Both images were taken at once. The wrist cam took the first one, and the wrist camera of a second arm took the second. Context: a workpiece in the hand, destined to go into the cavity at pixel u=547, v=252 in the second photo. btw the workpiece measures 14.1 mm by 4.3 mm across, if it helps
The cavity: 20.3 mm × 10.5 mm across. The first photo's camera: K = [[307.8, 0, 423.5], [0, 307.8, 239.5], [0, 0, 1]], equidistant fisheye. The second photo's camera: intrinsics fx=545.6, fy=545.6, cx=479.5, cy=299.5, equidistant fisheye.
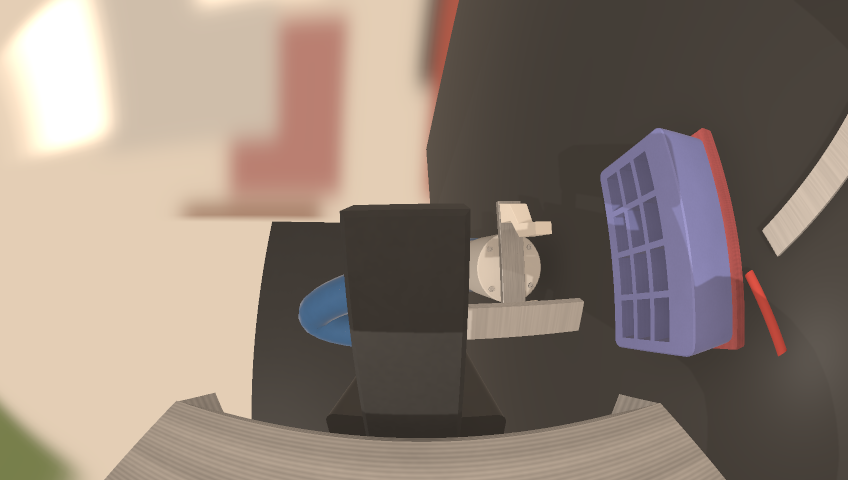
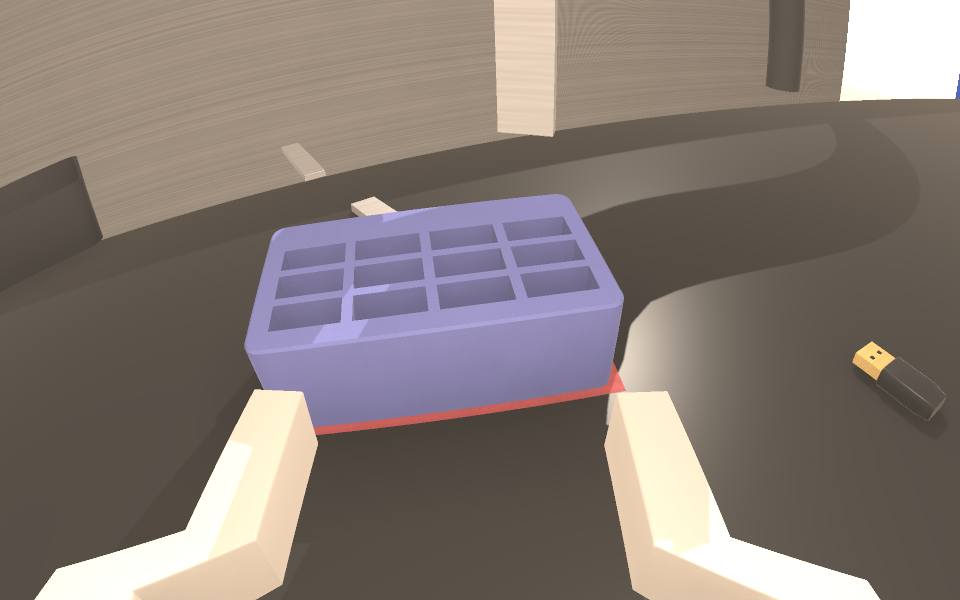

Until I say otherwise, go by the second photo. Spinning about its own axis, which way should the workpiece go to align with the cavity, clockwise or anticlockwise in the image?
It should go anticlockwise.

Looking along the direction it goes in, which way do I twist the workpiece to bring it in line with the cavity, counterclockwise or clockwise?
Twist it 24° counterclockwise.

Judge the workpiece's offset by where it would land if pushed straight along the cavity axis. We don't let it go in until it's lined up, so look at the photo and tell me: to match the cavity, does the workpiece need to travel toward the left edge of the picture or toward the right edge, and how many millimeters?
Toward the right edge, 6.3 mm

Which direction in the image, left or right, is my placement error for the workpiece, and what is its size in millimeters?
Left, 6.3 mm

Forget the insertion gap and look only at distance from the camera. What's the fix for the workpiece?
Move it away from the camera.
